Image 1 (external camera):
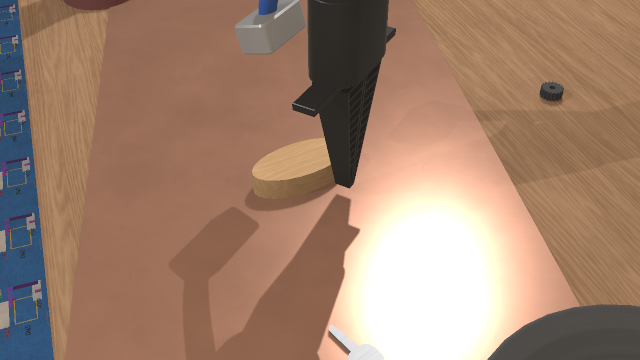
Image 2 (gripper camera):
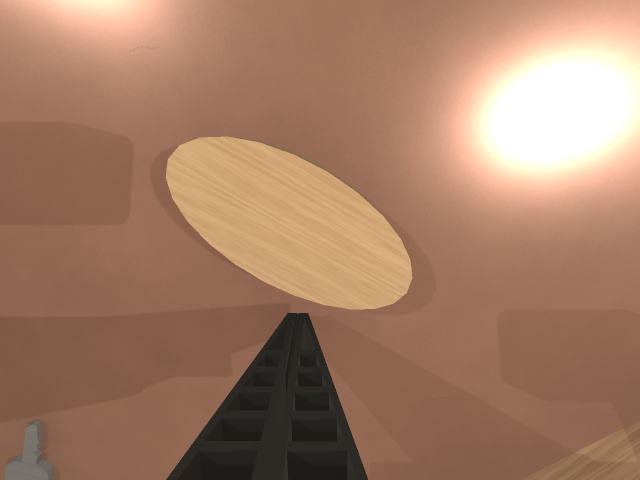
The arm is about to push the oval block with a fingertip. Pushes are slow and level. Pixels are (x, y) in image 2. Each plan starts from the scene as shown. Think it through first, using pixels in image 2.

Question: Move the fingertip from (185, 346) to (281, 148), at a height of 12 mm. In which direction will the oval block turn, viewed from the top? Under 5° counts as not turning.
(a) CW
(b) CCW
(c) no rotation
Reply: Center of mass: (296, 222)
Looking along the push, its line passes 16 mm left of the center of mass.
Pushing on the left turns it clockwise.
Answer: a

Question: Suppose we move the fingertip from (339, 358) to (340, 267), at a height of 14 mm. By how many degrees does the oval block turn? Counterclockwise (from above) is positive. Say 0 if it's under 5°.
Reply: Center of mass: (296, 222)
Looking along the push, its line passes 15 mm right of the center of mass.
Pushing on the right turns it counterclockwise.
Answer: 15
